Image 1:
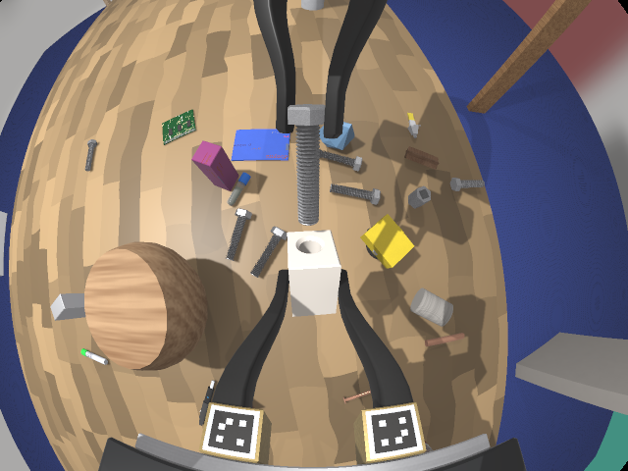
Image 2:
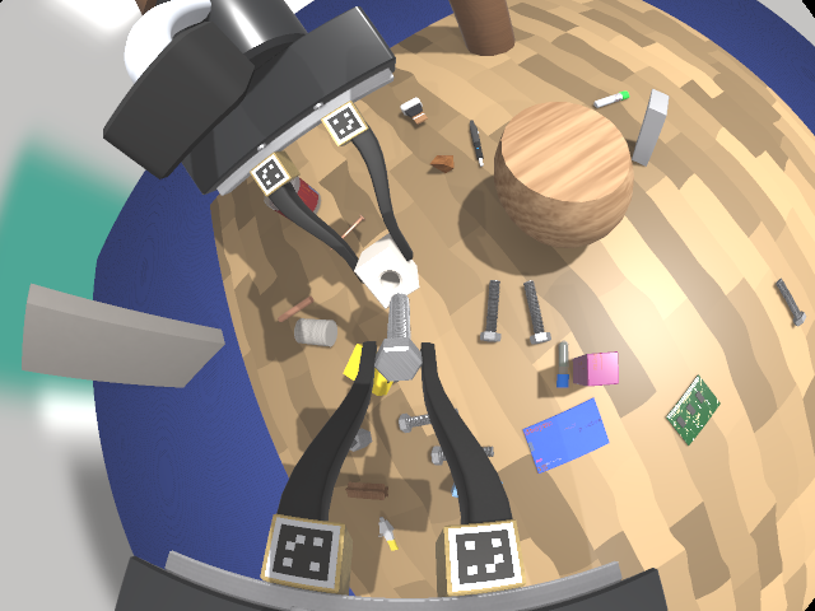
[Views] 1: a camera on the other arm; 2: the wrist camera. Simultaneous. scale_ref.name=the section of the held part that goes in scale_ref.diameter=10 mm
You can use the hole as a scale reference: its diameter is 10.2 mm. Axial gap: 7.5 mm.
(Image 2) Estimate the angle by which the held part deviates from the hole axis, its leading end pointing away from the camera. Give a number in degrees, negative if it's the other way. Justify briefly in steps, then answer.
Leading end at (399, 301)
50 mm back along its center line: (398, 362)
If it were straight, that would be at (398, 362)
The difference has a component of 0.0 px farther from the camera
At about 2.17 px/mm, that's 0.0 / 2.17 = 0.0 mm
Its tail end leans asin(0.0 / 50) = 0° that way
=> 0
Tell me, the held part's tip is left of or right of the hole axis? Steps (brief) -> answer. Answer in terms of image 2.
Leading end at (399, 301), hole at (389, 282)
Gap along the axis ≈ 7.5 mm
Pushed straight in, it lands at (399, 294)
Its miss has a component of 10.8 px right
Scale that way ≈ 1.93 px/mm
Offset = 10.8 / 1.93 = 5.6 mm
=> Right
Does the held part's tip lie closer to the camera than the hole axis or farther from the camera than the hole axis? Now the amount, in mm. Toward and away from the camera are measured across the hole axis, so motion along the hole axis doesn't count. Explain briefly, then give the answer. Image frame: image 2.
Image 2: leading end at (399, 301), hole at (389, 282)
Image 1: leading end at (308, 220), hole at (310, 244)
Let g be the gap along the axis, d the offset away from image 2's camera, and s the offset to the right in image 2
s ≈ 5.6 mm
In image 2 it looks 9.1 mm out along the axis: 0.39 g + 0.92 d - 0.04 s = 9.1
In image 1 it looks 11.3 mm out along the axis: 0.79 g + 0.51 d + 0.34 s = 11.3
Solving: g = 7.4 mm, d = 7.0 mm
=> 7.0 mm farther
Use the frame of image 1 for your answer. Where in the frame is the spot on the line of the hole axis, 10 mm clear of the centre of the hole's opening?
(310, 226)
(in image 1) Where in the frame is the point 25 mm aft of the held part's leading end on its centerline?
(308, 170)
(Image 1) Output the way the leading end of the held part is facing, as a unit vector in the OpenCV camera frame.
[0.00, 0.81, 0.59]
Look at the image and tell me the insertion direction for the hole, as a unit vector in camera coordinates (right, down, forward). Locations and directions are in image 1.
[0.00, 0.81, 0.59]
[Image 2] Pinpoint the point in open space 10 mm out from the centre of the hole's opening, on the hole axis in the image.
(389, 290)
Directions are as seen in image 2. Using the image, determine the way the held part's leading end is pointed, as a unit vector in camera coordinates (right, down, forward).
[0.01, -0.46, 0.89]
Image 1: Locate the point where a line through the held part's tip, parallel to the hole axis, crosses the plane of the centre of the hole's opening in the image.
(308, 233)
